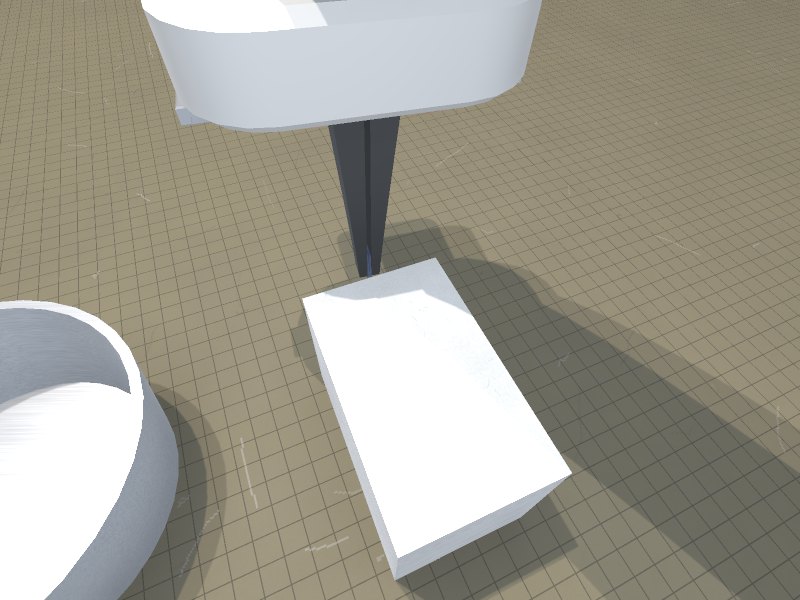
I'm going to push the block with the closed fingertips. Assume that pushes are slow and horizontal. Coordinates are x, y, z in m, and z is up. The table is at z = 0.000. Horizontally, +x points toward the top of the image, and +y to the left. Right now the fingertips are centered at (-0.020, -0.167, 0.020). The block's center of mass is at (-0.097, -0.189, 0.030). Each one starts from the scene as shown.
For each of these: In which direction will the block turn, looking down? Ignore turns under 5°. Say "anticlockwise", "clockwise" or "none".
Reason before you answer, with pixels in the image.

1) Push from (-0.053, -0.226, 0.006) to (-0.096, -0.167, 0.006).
Center of mass: (415, 412)
Path: (489, 344) to (361, 432)
Looking along the push, its line passes 0.014 m right of the center of mass.
Pushing on the right turns it counterclockwise.
Answer: anticlockwise

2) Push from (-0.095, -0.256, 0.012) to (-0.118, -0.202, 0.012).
Center of mass: (415, 412)
Path: (577, 426) to (451, 483)
Looking along the push, its line passes 0.024 m left of the center of mass.
Pushing on the left turns it clockwise.
Answer: clockwise

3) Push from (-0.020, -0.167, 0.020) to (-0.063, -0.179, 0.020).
Center of mass: (415, 412)
Path: (367, 270) to (391, 346)
The line of the push goes through the center of mass.
That leaves almost no lever to turn it.
Answer: none

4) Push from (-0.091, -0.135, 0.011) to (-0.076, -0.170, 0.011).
Center of mass: (415, 412)
Path: (283, 414) to (370, 382)
Looking along the push, its line passes 0.027 m left of the center of mass.
Pushing on the left turns it clockwise.
Answer: clockwise

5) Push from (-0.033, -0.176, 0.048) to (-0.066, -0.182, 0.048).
Center of mass: (415, 412)
Path: (384, 250) to (398, 314)
Looking along the push, its line passes 0.001 m right of the center of mass.
That leaves almost no lever to turn it.
Answer: none
